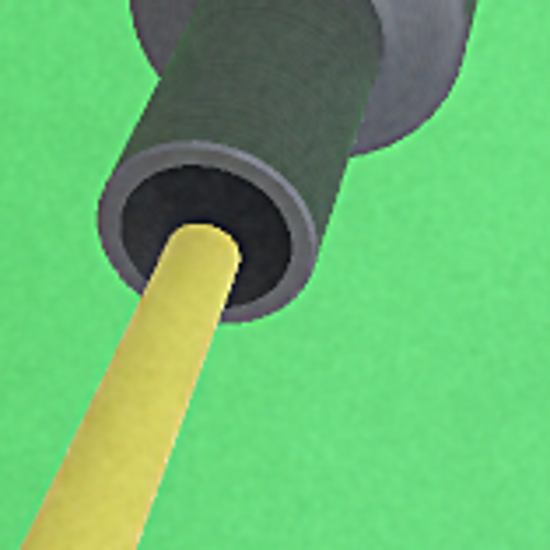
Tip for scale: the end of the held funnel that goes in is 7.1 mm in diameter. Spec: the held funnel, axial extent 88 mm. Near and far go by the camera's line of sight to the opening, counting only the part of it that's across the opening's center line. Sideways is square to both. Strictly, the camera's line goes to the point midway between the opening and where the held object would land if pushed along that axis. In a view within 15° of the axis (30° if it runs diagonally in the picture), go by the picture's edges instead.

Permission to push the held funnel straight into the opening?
Yes. It's lined up and straight, so push it straight in.
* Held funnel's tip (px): (203,253)
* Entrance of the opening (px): (206,238)
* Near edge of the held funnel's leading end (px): (214,226)
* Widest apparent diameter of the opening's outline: 175 px
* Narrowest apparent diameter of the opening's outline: 137 px
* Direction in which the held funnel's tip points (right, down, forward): [-0.01, -0.57, 0.82]
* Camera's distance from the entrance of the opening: 16.3 cm
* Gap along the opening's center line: 0.4 mm
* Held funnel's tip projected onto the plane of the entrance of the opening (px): (204,251)
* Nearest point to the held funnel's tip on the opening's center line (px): (205,241)
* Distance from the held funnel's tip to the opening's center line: 1.2 mm
